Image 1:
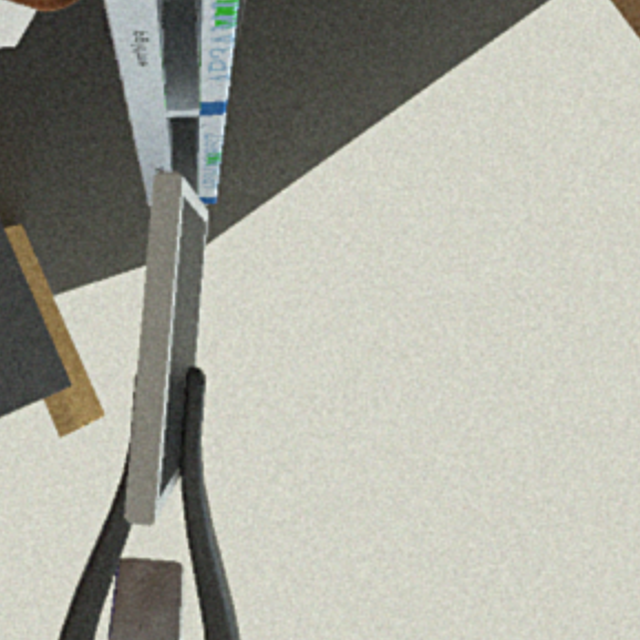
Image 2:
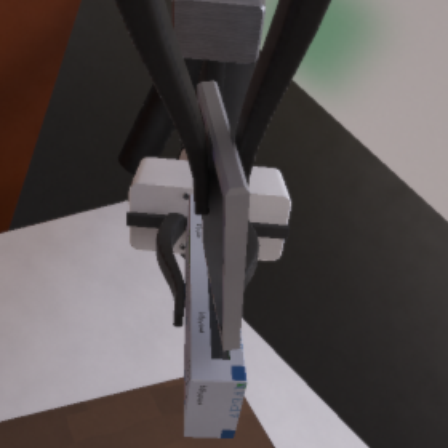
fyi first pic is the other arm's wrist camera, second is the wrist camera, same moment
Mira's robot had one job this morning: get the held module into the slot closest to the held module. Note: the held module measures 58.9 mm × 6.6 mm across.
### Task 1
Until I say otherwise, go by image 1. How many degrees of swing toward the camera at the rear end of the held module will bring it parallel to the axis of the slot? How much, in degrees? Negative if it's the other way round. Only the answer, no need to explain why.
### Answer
9

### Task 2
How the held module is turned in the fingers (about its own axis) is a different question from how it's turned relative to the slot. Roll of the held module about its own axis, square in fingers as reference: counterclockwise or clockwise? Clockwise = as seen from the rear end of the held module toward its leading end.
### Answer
Counterclockwise

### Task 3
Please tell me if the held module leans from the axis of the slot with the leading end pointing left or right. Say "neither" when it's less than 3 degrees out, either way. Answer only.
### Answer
Right

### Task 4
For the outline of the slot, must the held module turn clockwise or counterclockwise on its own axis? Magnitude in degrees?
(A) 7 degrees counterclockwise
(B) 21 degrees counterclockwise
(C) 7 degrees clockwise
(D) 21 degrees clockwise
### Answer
C

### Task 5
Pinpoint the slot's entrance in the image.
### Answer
(184,162)

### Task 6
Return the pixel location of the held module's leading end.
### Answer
(185,191)

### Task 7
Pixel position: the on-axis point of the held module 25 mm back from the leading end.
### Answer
(178,284)

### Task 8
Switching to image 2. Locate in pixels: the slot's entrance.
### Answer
(217,308)

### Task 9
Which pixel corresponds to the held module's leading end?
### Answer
(219,295)

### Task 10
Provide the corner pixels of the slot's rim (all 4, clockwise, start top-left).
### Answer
(207,266), (222,267), (230,359), (211,359)

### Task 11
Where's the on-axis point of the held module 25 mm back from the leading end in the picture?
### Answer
(220,253)

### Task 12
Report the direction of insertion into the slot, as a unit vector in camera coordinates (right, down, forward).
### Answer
[-0.08, 0.70, 0.71]

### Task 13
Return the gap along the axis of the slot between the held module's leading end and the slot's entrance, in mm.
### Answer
8.3 mm

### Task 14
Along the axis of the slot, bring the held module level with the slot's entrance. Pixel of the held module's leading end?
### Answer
(217,309)

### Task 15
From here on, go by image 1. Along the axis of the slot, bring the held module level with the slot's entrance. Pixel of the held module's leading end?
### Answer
(184,162)
